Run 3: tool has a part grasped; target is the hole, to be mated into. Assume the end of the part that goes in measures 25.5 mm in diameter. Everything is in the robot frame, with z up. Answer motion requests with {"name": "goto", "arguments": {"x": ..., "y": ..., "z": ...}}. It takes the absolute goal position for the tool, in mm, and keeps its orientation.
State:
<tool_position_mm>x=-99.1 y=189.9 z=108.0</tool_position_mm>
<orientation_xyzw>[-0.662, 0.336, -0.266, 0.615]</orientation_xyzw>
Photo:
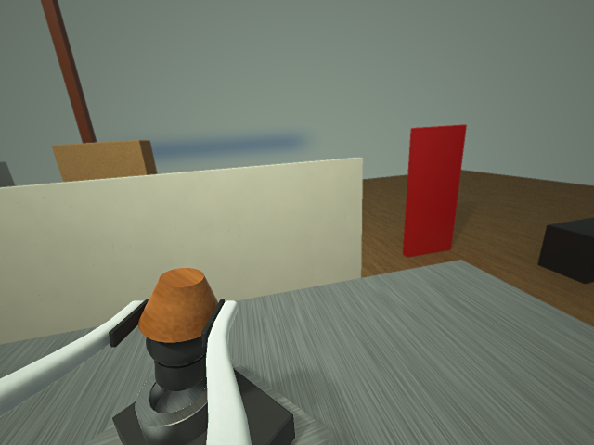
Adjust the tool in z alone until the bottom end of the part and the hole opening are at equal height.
{"name": "goto", "arguments": {"x": -99.1, "y": 189.9, "z": 100.9}}

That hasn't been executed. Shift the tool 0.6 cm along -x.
{"name": "goto", "arguments": {"x": -105.1, "y": 189.9, "z": 108.0}}

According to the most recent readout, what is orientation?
[-0.662, 0.336, -0.266, 0.615]
